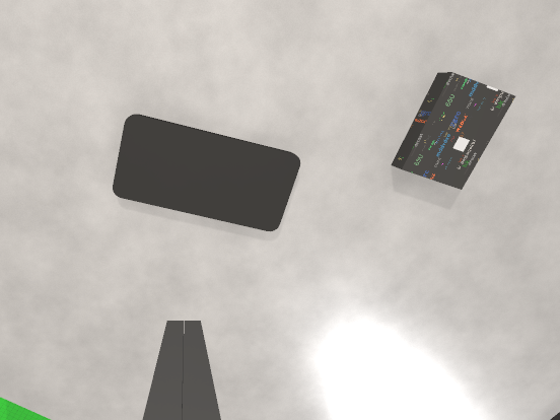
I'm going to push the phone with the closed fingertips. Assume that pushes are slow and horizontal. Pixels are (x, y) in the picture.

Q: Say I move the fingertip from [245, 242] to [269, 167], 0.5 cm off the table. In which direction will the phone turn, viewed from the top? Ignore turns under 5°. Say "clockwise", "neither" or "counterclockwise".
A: counterclockwise

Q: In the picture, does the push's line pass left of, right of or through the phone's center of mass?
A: Right of it
